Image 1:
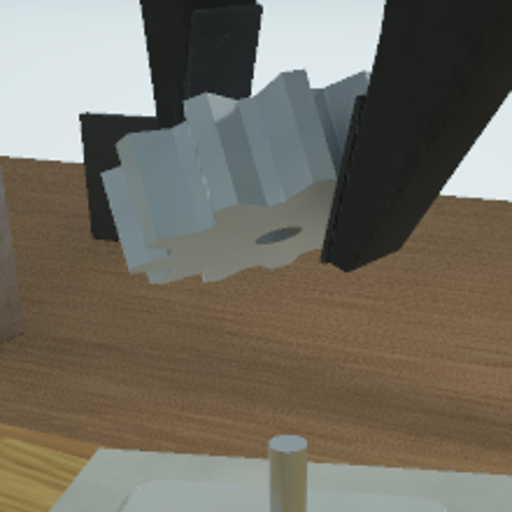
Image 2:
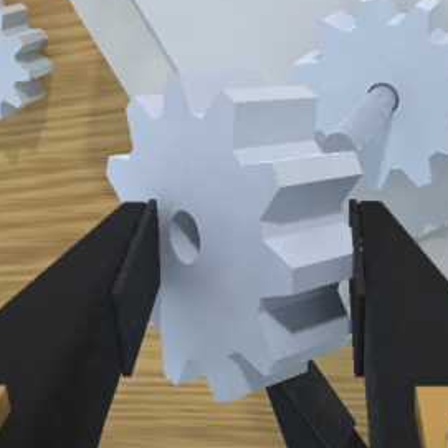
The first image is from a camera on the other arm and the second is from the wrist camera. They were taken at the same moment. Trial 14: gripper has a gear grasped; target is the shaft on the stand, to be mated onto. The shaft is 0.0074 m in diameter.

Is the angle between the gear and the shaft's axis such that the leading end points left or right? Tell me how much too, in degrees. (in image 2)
29° right
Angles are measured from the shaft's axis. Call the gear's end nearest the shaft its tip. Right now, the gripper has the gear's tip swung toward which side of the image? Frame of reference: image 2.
Right
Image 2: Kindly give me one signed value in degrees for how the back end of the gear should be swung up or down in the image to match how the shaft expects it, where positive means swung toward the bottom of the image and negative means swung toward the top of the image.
+8°
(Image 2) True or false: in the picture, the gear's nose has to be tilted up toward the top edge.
True
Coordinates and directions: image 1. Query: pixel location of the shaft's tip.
(288, 443)
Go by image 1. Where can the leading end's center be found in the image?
(278, 235)
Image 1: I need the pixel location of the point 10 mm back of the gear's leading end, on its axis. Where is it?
(262, 178)
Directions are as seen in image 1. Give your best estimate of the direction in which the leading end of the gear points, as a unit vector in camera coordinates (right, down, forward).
[0.28, 0.96, 0.01]
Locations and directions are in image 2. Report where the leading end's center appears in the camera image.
(263, 221)
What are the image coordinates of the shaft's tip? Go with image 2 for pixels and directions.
(338, 149)
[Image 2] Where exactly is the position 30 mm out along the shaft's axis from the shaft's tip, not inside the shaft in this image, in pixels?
(291, 203)
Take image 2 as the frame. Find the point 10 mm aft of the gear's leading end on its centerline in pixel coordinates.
(216, 230)
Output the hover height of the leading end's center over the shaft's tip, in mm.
38.6
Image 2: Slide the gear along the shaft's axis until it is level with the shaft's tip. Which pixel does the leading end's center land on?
(330, 148)
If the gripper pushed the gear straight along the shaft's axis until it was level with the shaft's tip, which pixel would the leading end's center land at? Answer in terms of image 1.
(280, 440)
